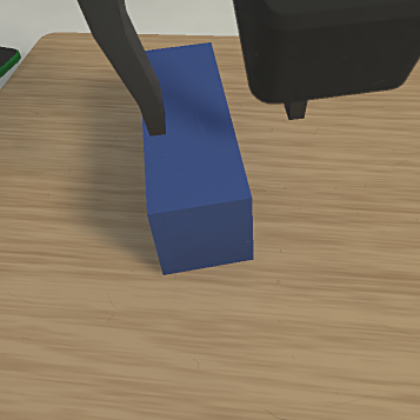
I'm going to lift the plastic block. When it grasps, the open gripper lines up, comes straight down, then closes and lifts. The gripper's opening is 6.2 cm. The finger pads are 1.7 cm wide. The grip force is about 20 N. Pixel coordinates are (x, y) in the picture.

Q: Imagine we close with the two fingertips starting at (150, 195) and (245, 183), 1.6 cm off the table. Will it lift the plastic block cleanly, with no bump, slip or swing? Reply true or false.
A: true
